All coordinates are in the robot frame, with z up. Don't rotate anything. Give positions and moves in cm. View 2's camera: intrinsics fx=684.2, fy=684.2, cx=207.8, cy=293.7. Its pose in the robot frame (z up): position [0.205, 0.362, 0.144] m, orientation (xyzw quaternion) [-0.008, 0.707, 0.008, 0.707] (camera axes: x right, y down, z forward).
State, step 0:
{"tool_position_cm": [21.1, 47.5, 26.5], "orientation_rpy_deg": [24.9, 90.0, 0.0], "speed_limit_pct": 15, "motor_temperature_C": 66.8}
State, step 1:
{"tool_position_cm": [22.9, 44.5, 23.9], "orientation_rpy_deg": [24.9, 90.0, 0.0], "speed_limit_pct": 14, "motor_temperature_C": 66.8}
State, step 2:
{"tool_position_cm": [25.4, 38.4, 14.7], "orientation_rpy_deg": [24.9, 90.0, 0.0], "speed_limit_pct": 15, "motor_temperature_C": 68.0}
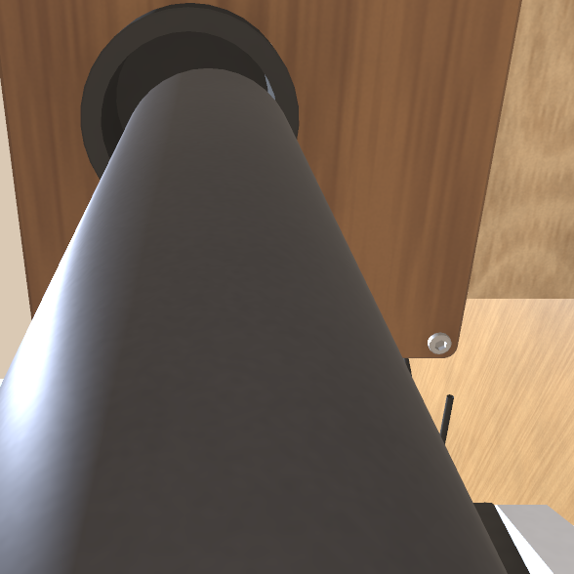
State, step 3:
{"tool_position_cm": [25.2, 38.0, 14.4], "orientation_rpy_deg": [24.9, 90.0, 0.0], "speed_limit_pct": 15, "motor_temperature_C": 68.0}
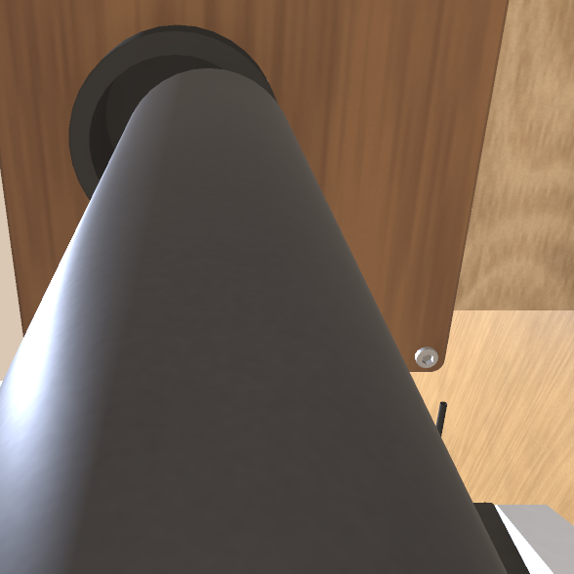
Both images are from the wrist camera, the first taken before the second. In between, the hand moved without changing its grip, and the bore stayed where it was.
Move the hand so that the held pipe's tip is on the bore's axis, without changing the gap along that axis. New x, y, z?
[25.2, 38.0, 15.0]
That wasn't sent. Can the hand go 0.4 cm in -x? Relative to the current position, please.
[-0.4, 0.0, 0.0]
